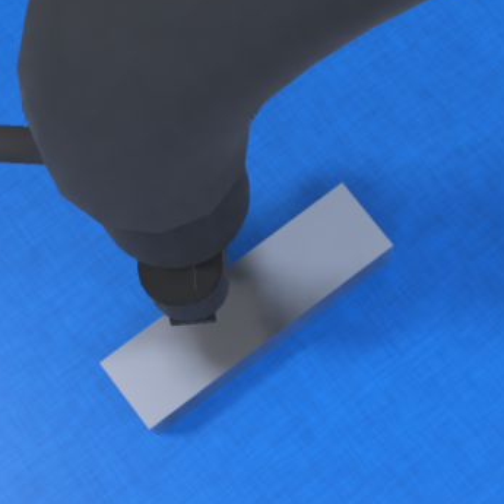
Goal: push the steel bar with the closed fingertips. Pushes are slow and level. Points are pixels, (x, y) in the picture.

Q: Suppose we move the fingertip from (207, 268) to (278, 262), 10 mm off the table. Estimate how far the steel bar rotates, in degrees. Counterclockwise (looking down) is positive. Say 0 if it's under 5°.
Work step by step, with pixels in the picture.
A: In the picture, it goes mostly right.
The center of mass is at (249, 309).
The push's line passes above the center of mass.
Pushing right, above the center of mass, turns it clockwise.
Answer: -12
